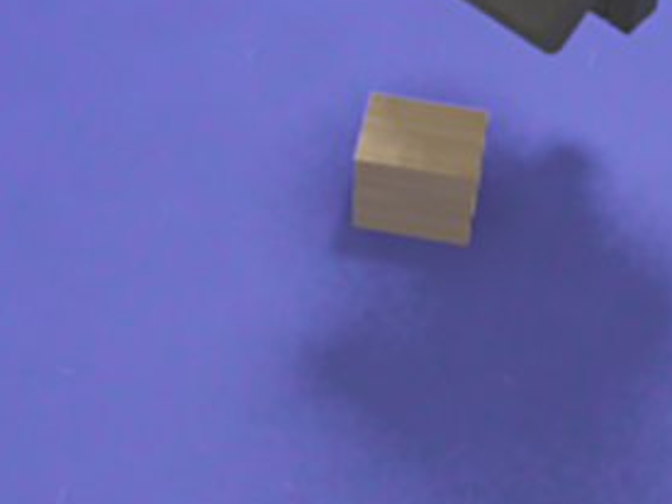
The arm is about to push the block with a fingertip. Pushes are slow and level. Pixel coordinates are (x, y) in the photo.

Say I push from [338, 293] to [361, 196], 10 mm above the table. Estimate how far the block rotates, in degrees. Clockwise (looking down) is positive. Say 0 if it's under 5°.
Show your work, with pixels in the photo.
In the photo, it goes mostly up.
The center of mass is at [419, 169]. Projected to the push's height, it's at [418, 186].
The push's line passes left of the center of mass.
Pushing up, left of the center of mass, turns it clockwise.
Answer: 30
